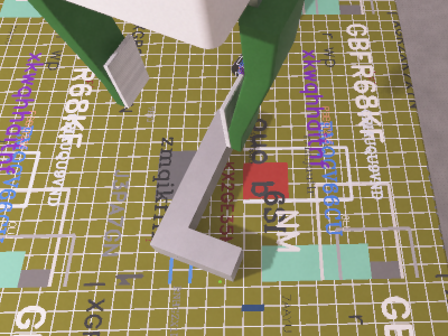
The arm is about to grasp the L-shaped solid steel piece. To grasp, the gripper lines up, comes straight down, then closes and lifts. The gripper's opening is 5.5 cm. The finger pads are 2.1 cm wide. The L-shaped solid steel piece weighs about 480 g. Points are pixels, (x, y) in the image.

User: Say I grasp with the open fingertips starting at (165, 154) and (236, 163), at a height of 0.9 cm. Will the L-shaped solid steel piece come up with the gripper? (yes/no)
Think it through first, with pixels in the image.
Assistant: Way in: clear.
The fingers overlap it by 1.2 cm from their tips.
Width at the pads: 2.1 cm
Once gripped, the pads press on it head-on.
Weight: about 480 g
Center of mass: (203, 199), 3.3 cm horizontally from the middle of where it's gripped
The pads can hold that.
Answer: yes
